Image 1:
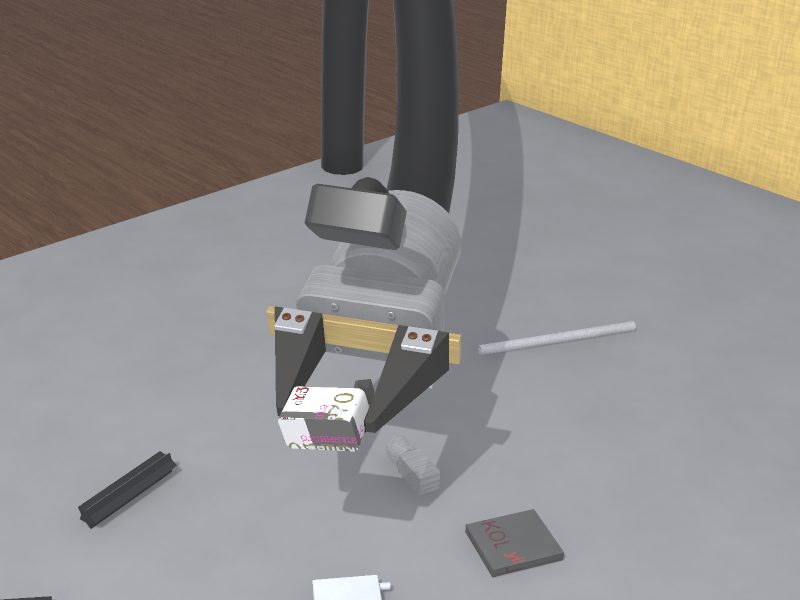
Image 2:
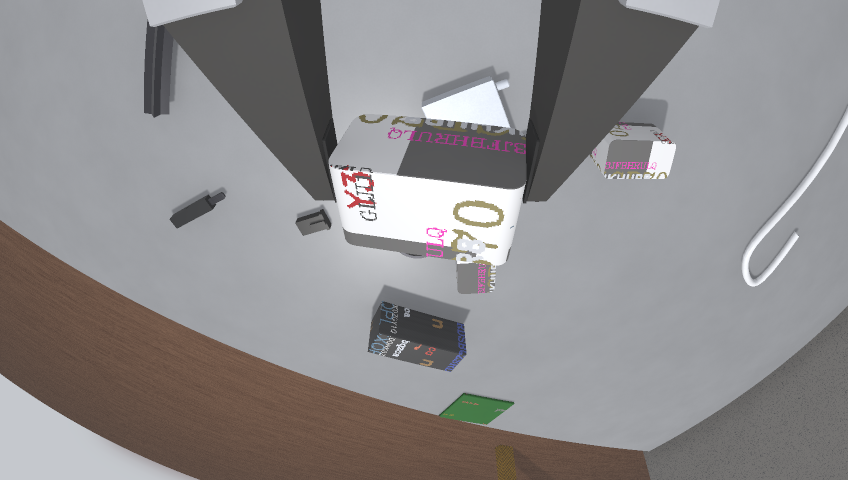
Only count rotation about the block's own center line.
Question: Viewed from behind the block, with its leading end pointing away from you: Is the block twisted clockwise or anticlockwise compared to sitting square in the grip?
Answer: clockwise
